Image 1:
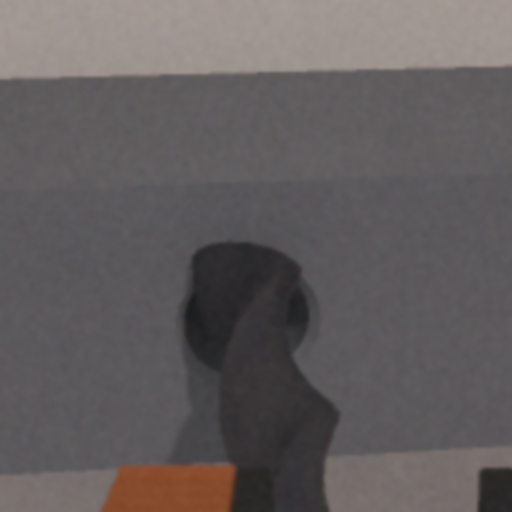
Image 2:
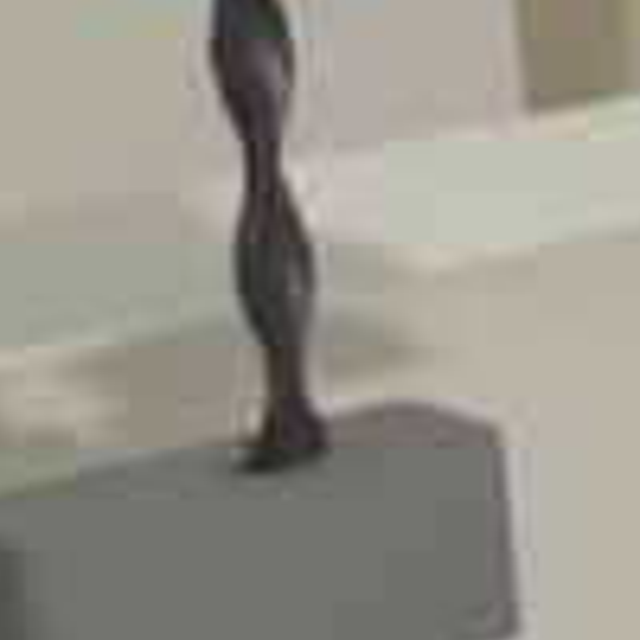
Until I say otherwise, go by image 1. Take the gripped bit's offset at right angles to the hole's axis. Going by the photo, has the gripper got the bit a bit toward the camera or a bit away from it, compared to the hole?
A bit toward the camera, 6.1 mm.
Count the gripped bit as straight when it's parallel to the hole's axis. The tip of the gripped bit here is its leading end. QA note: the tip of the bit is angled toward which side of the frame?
Right
